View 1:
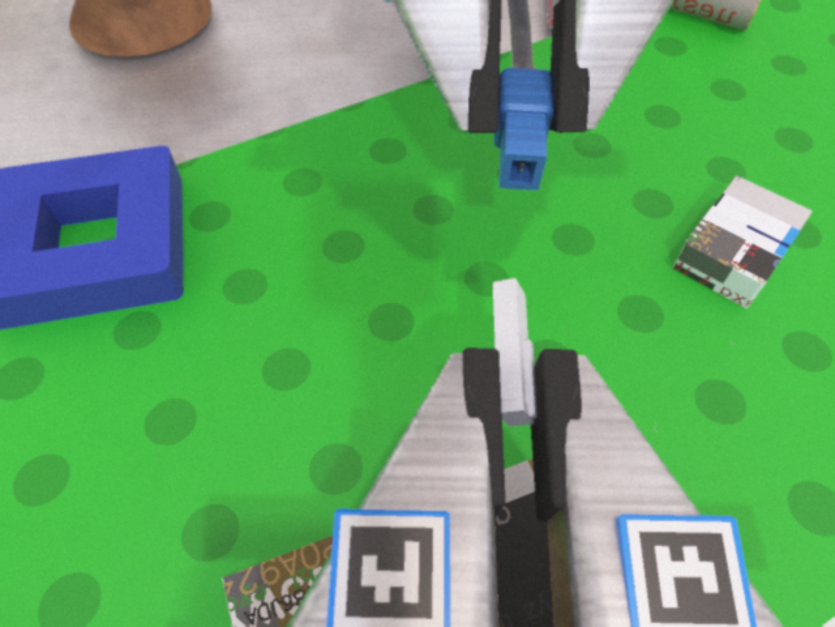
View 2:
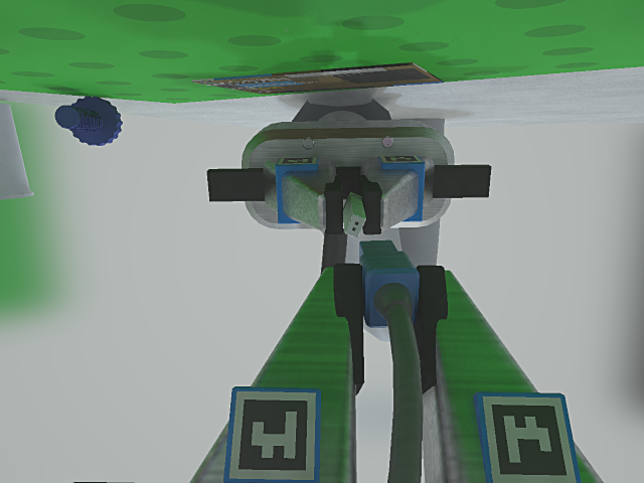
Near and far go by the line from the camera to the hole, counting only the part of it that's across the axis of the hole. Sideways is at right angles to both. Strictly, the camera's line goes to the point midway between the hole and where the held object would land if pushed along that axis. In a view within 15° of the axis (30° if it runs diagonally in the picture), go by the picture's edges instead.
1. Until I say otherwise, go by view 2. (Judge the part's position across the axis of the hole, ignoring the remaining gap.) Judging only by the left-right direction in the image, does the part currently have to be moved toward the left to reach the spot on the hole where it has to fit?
No
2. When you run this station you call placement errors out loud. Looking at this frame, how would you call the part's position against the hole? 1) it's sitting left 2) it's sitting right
1
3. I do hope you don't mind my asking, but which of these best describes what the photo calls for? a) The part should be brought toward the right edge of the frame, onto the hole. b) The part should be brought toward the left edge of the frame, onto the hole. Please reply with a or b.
a
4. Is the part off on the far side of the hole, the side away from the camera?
No
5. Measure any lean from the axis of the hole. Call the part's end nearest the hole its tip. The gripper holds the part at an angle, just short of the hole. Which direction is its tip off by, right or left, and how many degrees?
Left, 4 degrees
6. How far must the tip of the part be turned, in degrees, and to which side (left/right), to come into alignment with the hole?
4 degrees, right
